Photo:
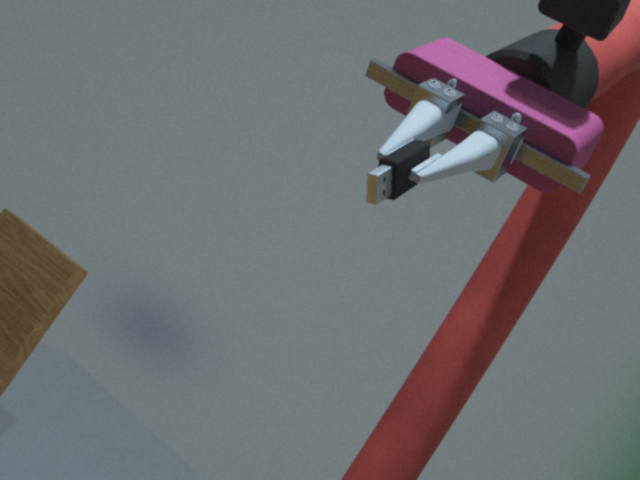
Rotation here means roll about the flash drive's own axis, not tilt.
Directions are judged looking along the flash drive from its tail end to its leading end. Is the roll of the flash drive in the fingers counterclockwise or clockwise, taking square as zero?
Clockwise
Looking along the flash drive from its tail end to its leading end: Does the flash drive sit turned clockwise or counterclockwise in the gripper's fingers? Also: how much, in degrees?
Clockwise, 18.7 degrees
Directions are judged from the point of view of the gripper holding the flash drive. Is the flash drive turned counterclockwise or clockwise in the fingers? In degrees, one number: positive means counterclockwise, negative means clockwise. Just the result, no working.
-18.7
